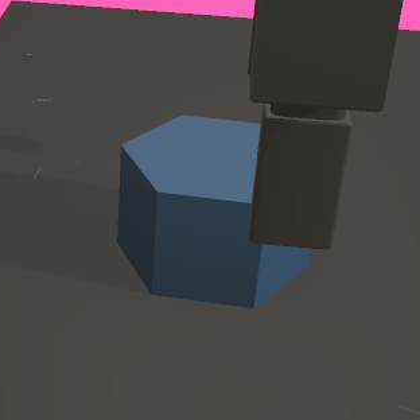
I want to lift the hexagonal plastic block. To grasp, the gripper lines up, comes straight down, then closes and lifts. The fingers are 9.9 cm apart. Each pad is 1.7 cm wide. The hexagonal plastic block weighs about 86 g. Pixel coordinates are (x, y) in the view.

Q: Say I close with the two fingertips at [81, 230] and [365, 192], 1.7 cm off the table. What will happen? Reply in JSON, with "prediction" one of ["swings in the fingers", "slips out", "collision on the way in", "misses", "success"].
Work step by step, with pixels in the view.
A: Way in: clear.
The fingers overlap it by 1.9 cm from their tips.
Width at the pads: 5.5 cm
Once gripped, the pads press on it head-on.
Weight: about 86 g
Center of mass: [216, 207], 0.1 cm horizontally from the middle of where it's gripped
The pads can hold that.
Answer: {"prediction": "success"}
